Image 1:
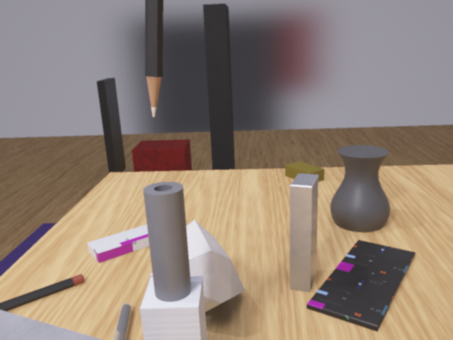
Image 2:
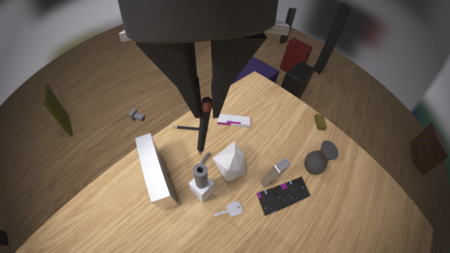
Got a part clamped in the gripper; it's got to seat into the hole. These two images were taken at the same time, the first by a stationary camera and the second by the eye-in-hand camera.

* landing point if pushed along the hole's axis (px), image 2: [200, 167]
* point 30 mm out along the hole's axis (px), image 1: [157, 128]
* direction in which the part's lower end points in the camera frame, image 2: [-0.17, 0.55, 0.81]
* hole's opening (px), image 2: [200, 169]

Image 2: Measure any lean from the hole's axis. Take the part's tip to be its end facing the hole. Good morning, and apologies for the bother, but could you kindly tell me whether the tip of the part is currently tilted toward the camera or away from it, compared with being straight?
Away

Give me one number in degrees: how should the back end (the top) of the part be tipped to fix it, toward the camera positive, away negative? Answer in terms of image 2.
-3°
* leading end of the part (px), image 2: [199, 155]
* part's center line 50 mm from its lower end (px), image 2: [202, 133]
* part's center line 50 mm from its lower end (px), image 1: [154, 3]

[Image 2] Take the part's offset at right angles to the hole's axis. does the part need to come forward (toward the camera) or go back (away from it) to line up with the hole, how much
forward, 2.9 mm

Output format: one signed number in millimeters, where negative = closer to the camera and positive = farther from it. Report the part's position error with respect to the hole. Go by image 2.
2.9

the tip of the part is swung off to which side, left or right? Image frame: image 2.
left

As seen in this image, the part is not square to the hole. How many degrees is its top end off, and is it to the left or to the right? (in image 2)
5 degrees, to the right
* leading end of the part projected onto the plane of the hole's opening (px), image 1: [160, 186]
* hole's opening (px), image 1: [163, 188]
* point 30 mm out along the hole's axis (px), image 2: [199, 160]
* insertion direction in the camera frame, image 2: [-0.09, 0.60, 0.79]
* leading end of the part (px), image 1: [153, 116]
